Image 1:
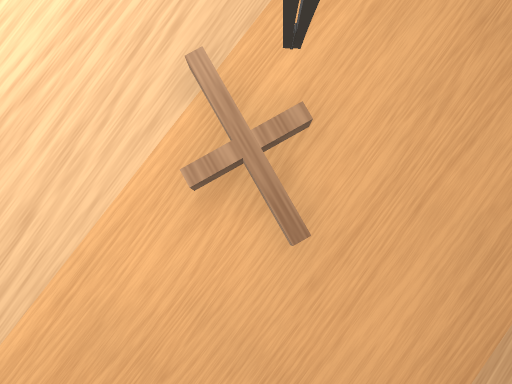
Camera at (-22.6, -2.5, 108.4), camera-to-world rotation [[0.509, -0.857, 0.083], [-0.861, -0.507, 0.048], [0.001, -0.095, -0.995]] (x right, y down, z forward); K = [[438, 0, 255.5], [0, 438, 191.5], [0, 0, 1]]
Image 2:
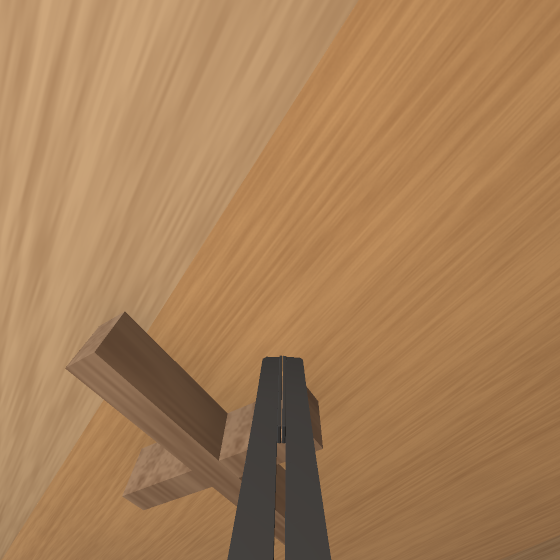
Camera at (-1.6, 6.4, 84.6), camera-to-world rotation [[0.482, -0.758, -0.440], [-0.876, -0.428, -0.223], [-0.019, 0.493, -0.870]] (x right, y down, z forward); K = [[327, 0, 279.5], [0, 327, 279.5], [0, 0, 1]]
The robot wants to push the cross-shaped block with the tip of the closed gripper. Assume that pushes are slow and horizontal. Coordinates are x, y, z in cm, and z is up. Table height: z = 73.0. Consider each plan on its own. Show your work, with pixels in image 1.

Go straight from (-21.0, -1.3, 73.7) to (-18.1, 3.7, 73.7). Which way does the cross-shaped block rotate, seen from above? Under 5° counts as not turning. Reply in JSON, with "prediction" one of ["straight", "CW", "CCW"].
Center of mass: (246, 147)
Path: (253, 209) to (218, 146)
Looking along the push, its line passes 1.9 cm left of the center of mass.
Pushing on the left turns it clockwise.
Answer: {"prediction": "CW"}

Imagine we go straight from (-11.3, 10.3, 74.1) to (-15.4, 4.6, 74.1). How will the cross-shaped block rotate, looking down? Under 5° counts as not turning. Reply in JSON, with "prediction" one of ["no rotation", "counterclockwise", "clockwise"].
Center of mass: (246, 147)
Path: (191, 33) to (226, 111)
Looking along the push, its line passes 0.3 cm right of the center of mass.
That leaves almost no lever to turn it.
Answer: {"prediction": "no rotation"}

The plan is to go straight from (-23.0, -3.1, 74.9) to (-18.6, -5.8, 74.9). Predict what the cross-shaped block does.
Center of mass: (246, 147)
Path: (260, 243) to (319, 210)
Looking along the push, its line passes 7.1 cm right of the center of mass.
Pushing on the right turns it counterclockwise.
Answer: It slides, and turns counterclockwise by about 20° (seen from above).

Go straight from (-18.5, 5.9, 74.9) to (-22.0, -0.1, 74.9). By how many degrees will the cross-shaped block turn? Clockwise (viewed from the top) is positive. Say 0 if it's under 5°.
Center of mass: (246, 147)
Path: (189, 133) to (233, 211)
Looking along the push, its line passes 3.4 cm right of the center of mass.
Pushing on the right turns it counterclockwise.
Answer: -39

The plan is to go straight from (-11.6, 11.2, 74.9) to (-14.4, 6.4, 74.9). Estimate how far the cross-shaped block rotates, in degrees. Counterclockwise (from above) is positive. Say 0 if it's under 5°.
Center of mass: (246, 147)
Path: (178, 27) to (212, 86)
Looking along the push, its line passes 0.1 cm right of the center of mass.
That leaves almost no lever to turn it.
Answer: 0
